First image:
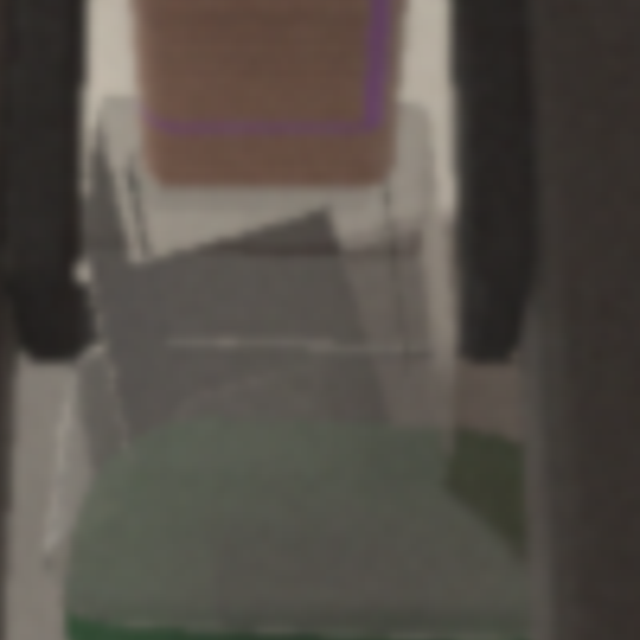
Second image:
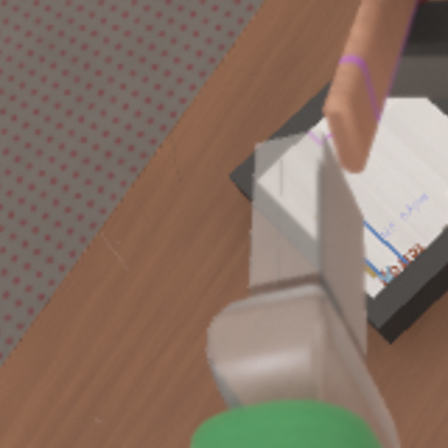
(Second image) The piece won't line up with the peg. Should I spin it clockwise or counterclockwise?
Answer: Spin it 4° clockwise.
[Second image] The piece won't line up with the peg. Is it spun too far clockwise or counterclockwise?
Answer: It's spun 4° too far counterclockwise.
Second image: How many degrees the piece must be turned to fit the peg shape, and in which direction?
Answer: 4° clockwise
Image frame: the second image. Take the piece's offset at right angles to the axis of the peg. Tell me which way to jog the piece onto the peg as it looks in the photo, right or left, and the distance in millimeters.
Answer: Right, 2 millimeters
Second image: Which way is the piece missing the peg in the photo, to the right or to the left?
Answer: It's missing it to the left.
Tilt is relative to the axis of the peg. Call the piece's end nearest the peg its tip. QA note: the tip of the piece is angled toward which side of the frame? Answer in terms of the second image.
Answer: Left
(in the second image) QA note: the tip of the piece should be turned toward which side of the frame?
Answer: Right
